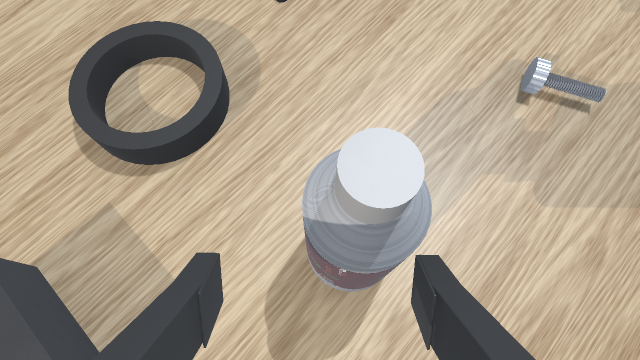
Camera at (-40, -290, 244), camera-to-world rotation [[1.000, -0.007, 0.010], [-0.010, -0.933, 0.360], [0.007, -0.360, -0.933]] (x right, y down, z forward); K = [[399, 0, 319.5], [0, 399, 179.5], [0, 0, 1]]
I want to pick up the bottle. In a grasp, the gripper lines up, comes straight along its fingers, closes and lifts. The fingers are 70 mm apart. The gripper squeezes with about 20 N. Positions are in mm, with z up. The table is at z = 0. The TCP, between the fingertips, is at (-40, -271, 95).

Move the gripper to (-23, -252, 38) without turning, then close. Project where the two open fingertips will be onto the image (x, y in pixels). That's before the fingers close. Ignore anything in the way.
(281, 254) and (416, 256)

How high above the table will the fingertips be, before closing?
38 mm

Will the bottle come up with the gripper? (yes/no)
yes
